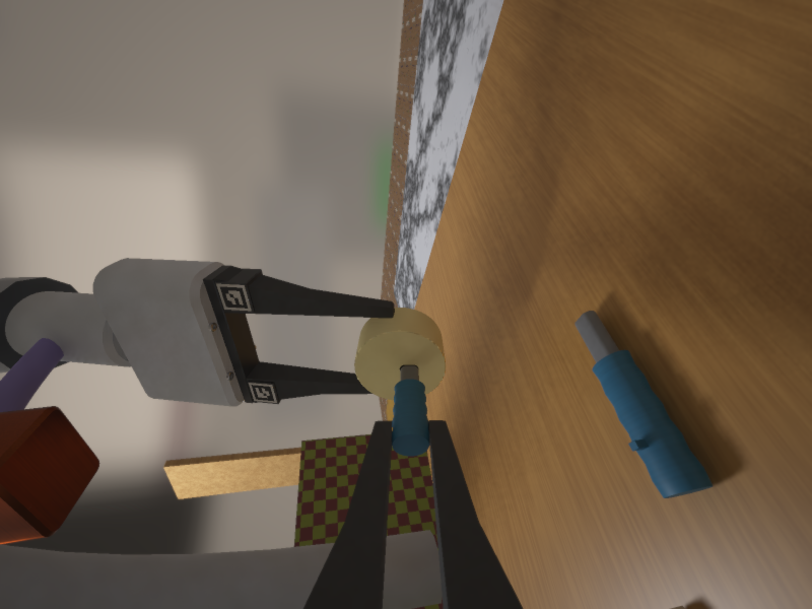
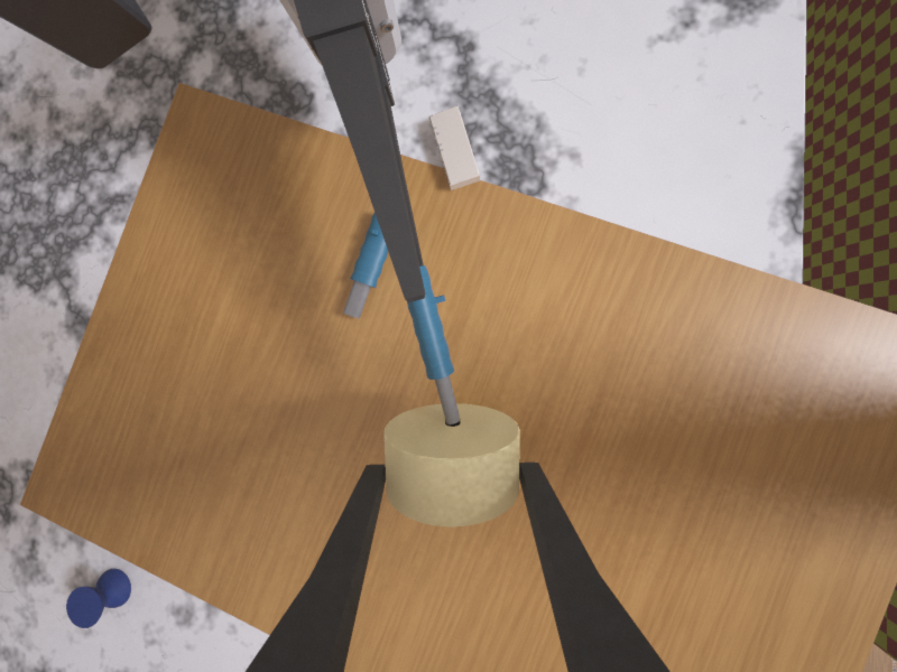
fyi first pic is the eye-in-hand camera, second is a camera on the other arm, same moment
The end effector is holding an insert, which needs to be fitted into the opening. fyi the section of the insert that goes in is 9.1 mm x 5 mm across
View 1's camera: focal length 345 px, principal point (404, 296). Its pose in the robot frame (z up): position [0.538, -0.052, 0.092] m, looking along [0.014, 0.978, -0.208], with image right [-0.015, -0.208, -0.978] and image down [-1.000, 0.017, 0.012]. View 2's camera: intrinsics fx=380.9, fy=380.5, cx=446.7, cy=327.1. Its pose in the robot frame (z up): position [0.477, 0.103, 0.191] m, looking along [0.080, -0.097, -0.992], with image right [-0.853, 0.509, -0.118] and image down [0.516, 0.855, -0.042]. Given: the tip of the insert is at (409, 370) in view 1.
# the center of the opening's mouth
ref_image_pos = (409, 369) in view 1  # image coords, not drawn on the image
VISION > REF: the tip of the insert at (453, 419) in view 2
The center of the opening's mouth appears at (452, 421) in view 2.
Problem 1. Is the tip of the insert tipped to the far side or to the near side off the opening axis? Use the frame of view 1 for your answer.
far side
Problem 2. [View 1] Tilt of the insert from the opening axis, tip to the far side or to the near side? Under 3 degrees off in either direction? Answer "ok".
far side
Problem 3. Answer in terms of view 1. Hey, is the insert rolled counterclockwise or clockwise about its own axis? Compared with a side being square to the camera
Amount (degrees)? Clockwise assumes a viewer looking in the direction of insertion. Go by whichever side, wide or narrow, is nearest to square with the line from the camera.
0.1 degrees clockwise
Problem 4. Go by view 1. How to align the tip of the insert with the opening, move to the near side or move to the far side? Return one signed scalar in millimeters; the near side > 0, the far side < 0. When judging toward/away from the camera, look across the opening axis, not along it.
0
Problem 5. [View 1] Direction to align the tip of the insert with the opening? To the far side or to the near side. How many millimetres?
0 mm
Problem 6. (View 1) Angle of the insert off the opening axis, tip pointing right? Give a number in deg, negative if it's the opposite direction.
-0.1
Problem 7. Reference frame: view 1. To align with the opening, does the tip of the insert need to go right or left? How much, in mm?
0 mm
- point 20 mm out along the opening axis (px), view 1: (409, 398)
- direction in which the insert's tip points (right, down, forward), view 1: [0.01, -0.28, 0.96]
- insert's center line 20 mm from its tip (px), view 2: (439, 366)
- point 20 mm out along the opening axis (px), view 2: (451, 366)
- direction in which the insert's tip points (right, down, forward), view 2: [0.25, 0.96, 0.14]
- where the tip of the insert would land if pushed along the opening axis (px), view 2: (453, 420)
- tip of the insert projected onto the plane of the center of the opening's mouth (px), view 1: (409, 369)
